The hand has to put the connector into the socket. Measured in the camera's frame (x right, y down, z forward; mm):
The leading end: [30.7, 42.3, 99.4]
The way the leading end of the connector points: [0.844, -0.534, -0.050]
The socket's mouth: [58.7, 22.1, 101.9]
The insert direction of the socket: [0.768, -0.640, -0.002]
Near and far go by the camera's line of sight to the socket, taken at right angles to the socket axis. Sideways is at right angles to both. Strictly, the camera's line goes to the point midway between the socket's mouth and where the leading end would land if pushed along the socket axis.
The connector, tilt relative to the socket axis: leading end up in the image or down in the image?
Down
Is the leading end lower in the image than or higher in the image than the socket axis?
Higher
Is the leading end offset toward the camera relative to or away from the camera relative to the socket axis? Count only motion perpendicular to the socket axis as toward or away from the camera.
Toward
